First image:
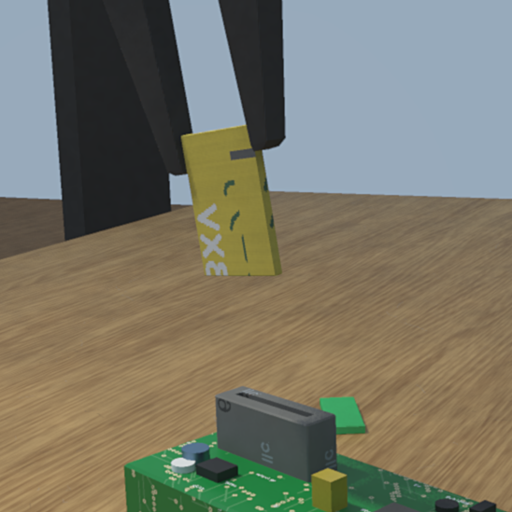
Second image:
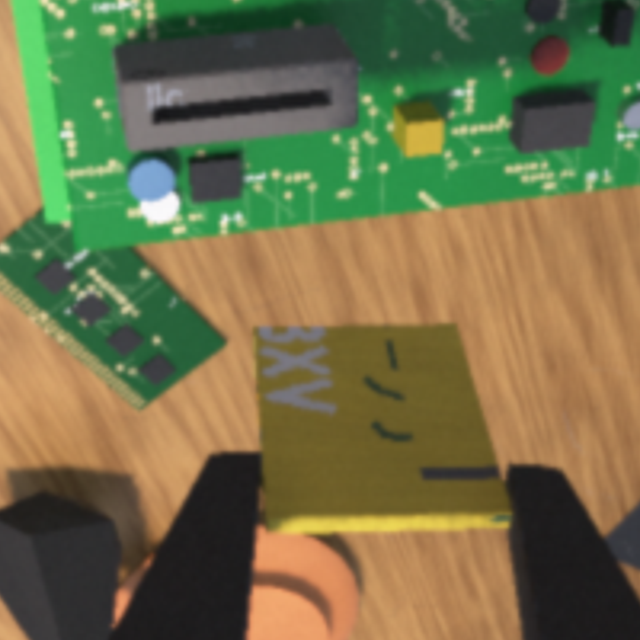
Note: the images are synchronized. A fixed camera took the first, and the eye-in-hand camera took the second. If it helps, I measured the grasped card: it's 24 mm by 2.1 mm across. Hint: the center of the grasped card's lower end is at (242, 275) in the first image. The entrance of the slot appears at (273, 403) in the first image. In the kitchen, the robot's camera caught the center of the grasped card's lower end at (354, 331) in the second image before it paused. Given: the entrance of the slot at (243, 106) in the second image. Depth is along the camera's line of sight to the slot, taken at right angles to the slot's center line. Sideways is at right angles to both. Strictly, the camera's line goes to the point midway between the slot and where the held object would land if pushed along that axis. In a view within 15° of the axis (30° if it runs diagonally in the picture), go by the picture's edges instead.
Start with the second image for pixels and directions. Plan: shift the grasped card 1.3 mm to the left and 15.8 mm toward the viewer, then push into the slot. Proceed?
No. Swing the grasped card's tail end 8° to the right, pivoting on its leading end. Turn it 2° anticlockwise, as seen from its tail end. Then make that move, and guide it straight in.
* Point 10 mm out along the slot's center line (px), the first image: (271, 363)
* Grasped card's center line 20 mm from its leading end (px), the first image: (227, 184)
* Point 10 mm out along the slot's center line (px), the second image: (256, 137)
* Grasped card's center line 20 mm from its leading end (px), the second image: (374, 443)
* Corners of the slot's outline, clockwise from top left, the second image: (151, 107), (332, 88), (332, 105), (152, 124)
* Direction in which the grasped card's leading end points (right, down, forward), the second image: [-0.04, -0.64, 0.77]
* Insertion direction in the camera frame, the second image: [-0.18, -0.60, 0.78]
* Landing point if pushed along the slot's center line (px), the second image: (294, 198)
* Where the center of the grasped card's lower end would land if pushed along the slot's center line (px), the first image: (248, 426)
